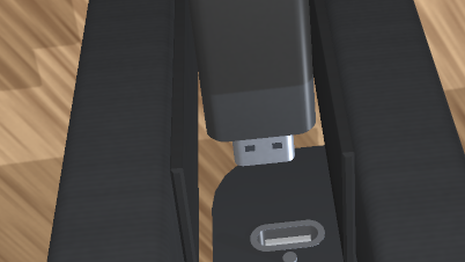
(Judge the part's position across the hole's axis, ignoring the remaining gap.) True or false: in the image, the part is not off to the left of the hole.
False
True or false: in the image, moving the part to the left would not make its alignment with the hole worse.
False
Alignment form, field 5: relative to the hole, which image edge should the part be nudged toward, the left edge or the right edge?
Right edge
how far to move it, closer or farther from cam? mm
closer, 1 mm
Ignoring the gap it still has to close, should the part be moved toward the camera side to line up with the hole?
Yes
